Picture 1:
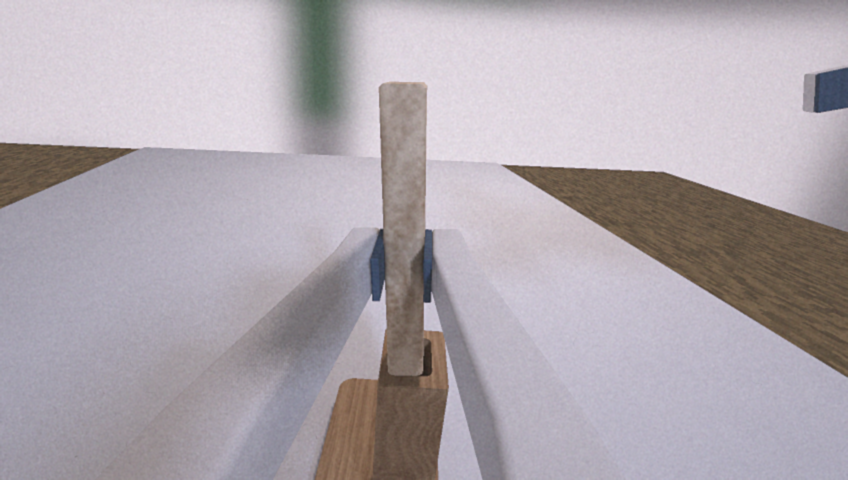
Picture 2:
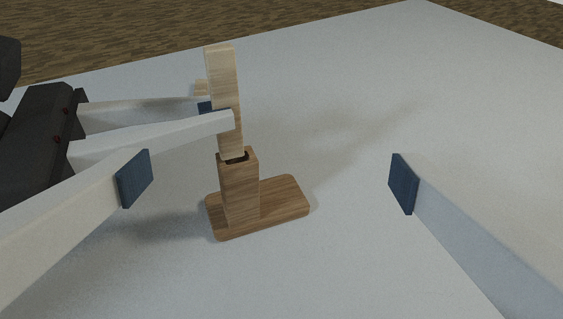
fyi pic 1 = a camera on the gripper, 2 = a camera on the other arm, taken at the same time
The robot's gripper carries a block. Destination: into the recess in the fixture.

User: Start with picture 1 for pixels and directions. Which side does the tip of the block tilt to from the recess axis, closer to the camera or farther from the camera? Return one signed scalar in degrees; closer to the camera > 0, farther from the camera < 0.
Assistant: 0
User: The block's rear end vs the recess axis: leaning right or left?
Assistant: left
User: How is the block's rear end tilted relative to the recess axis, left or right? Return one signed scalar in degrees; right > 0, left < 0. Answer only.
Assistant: -4
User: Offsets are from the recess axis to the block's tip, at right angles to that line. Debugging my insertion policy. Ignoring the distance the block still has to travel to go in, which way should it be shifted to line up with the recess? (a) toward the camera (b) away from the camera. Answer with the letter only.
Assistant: b
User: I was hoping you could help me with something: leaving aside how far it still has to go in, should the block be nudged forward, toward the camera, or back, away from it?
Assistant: back
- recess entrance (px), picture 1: [414, 355]
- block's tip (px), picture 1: [406, 357]
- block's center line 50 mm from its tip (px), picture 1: [405, 221]
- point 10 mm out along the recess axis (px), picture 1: [416, 332]
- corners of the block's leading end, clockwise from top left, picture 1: [394, 340], [421, 341], [420, 375], [390, 375]
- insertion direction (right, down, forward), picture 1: [-0.09, 0.91, 0.40]
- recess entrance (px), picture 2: [236, 157]
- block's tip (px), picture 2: [232, 154]
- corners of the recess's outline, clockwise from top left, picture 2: [222, 155], [246, 149], [251, 159], [226, 165]
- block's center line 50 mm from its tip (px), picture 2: [225, 99]
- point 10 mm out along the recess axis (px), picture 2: [235, 148]
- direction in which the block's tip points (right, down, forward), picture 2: [0.00, 0.77, 0.63]
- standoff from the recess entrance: 1.5 mm
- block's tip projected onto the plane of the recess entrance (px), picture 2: [232, 156]
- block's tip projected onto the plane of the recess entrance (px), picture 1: [406, 360]
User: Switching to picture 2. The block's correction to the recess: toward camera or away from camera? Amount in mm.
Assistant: Toward camera, 2.0 mm.
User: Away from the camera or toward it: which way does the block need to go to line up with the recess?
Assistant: toward
